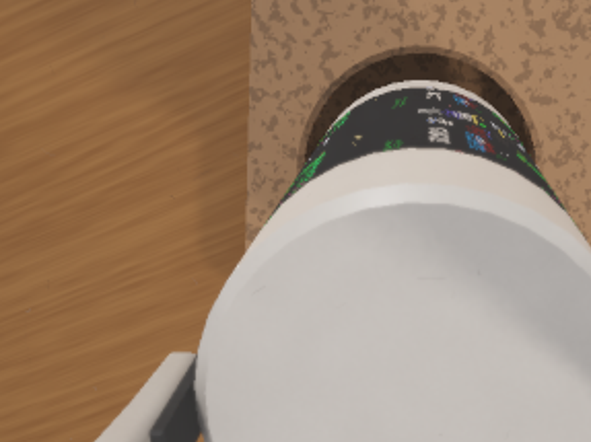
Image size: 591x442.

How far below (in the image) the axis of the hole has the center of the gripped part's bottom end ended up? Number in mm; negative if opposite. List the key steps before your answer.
Leading end at [420, 196], hole at [420, 179]
Gap along the axis ≈ 9.1 mm
Pushed straight in, it lands at [420, 189]
Its miss has a component of 10.0 px down in the image
Scale that way ≈ 3.26 px/mm
Offset = 10.0 / 3.26 = 3.1 mm
Answer: 3.1

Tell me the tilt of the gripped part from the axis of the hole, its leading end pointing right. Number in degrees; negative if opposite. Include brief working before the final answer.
Leading end at [420, 196]
50 mm back along its center line: [420, 241]
If it were straight, that would be at [420, 241]
The difference has a component of 0.1 px left
At about 4.06 px/mm, that's 0.1 / 4.06 = 0.0 mm
Its rear end leans asin(0.0 / 50) = 0° that way
Answer: 0

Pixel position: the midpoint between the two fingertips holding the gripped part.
[420, 373]

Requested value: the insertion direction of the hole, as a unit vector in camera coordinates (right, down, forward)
[0.00, -0.45, 0.89]

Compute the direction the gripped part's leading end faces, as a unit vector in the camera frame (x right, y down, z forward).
[0.00, -0.45, 0.89]

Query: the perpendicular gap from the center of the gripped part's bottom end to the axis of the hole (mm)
3.1
